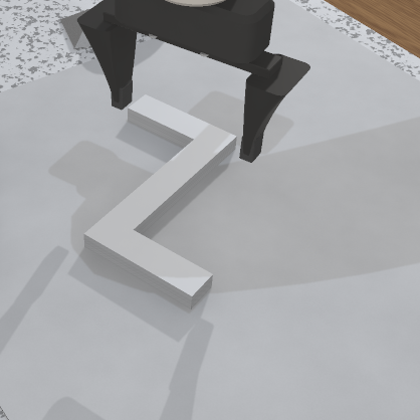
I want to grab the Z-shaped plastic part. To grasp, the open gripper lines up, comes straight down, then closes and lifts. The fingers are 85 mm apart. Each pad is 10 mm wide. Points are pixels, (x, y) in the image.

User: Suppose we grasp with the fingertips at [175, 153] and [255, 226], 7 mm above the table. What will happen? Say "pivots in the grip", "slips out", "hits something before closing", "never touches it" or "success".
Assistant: success
